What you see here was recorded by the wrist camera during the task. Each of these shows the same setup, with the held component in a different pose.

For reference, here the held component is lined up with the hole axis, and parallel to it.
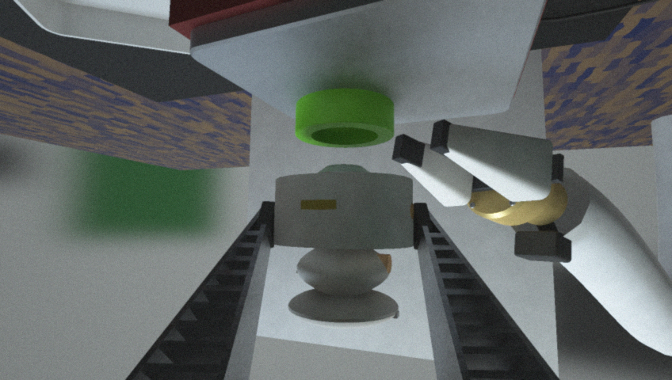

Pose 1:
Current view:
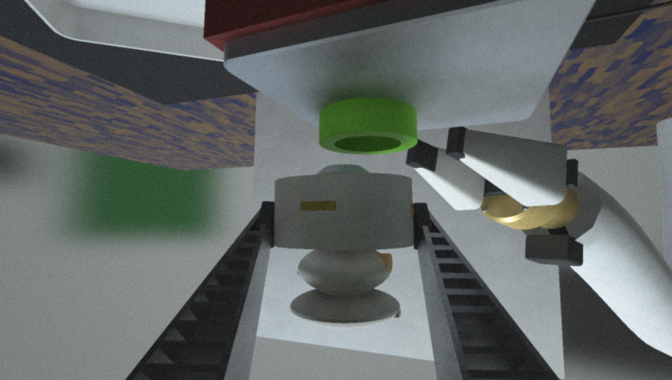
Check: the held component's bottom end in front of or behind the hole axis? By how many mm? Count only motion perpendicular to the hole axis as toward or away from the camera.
2.1 mm in front
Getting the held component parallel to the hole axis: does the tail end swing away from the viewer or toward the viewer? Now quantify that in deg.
1 deg toward
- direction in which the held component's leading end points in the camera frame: [-0.01, -1.00, 0.09]
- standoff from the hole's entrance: 10.5 mm

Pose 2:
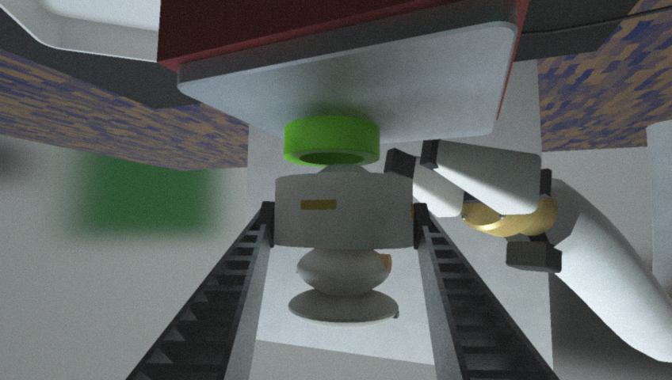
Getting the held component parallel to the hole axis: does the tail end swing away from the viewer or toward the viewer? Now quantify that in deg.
0 deg
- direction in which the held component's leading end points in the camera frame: [0.01, -0.99, 0.10]
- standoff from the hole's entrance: 4.3 mm
